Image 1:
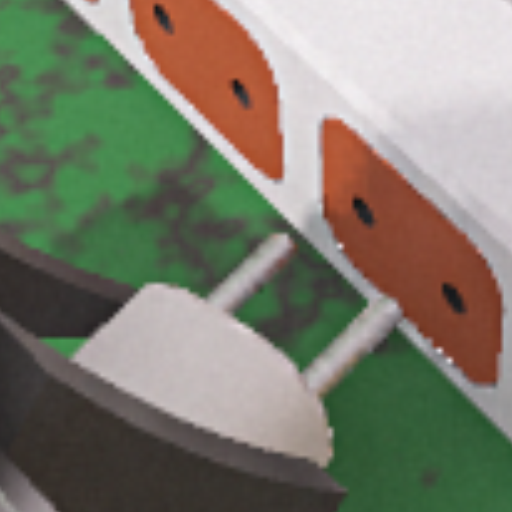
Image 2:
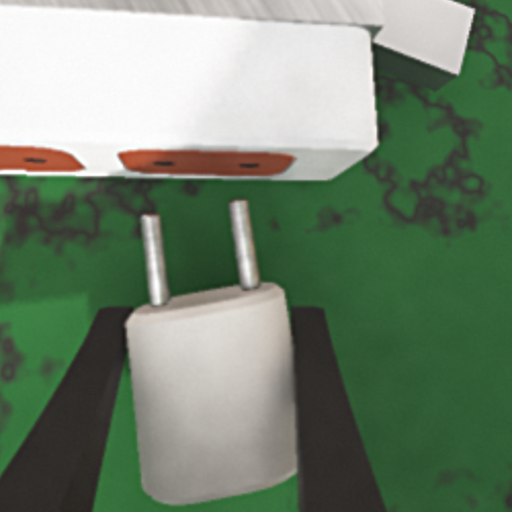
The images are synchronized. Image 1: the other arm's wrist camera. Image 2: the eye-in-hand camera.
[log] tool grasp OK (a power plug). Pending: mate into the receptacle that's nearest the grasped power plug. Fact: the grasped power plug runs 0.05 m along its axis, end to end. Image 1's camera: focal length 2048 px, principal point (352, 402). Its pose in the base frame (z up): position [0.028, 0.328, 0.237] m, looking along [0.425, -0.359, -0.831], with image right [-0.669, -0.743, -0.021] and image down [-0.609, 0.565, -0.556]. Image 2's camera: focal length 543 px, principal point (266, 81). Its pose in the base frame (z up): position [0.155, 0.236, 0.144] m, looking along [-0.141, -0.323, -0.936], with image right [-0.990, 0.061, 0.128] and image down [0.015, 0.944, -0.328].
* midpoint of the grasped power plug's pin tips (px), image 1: (339, 273)
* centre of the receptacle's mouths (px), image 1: (407, 254)
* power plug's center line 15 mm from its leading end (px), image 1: (262, 348)
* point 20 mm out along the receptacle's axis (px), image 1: (288, 331)
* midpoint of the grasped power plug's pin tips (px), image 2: (194, 207)
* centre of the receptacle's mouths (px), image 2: (207, 164)
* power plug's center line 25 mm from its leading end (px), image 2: (210, 330)
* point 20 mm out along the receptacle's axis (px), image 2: (203, 258)
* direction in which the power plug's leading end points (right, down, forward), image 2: [-0.17, -0.96, 0.24]
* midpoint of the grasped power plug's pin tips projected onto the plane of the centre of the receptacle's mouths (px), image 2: (196, 163)
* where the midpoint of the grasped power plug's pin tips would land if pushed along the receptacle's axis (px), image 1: (396, 237)
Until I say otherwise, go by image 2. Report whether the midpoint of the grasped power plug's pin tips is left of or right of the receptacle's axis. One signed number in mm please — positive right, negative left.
-2
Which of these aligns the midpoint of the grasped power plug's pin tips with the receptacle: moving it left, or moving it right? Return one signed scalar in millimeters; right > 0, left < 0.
2
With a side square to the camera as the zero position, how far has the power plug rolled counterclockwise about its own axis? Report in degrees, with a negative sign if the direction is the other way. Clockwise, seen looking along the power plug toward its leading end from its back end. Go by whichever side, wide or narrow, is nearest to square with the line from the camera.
6.7
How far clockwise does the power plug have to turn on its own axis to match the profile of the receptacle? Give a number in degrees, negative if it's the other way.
7.4
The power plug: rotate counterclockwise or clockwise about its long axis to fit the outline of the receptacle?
clockwise
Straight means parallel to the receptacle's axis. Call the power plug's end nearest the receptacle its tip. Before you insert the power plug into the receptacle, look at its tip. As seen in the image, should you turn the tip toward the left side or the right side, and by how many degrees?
The right side, 10.1 degrees
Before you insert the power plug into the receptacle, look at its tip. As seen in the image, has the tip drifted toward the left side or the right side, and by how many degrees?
The left side, 10.1 degrees
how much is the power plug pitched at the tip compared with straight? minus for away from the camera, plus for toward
+4.3°
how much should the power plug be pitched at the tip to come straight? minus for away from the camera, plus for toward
-4.3°
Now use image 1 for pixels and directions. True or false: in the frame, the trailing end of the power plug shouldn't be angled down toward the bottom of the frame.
True
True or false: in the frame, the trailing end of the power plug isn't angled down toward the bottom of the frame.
False
